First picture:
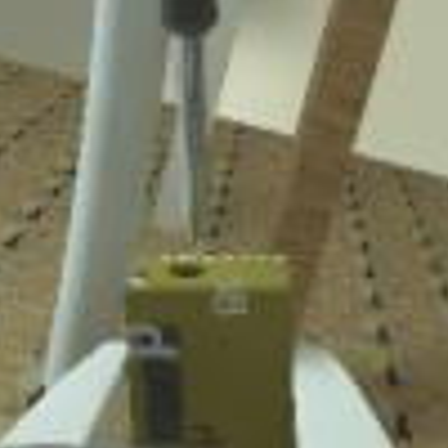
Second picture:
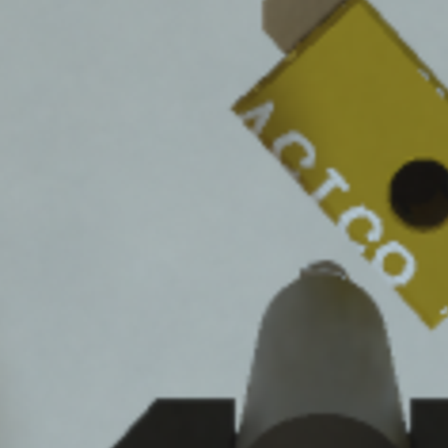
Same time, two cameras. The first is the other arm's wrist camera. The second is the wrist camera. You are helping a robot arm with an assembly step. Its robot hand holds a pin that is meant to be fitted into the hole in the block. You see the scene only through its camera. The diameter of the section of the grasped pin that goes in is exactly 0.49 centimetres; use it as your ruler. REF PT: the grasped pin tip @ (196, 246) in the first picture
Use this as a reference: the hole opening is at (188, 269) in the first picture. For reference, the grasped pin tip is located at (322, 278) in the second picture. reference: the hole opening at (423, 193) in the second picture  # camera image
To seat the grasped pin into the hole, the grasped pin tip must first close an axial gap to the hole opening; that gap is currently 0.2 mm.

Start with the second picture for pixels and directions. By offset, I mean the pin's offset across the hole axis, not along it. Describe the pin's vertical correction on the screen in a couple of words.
Move it up
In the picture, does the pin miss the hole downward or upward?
It misses downward in the picture.
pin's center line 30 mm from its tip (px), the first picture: (190, 67)
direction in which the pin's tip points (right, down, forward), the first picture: [0.00, 0.92, 0.38]
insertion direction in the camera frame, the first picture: [0.00, 0.92, 0.38]
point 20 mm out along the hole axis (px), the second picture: (434, 213)
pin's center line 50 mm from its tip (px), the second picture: (322, 367)
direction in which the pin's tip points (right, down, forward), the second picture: [0.00, -0.08, 1.00]
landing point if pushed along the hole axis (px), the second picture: (322, 278)
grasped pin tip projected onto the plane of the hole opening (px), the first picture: (196, 246)
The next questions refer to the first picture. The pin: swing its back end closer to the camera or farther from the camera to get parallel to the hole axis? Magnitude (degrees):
0 degrees
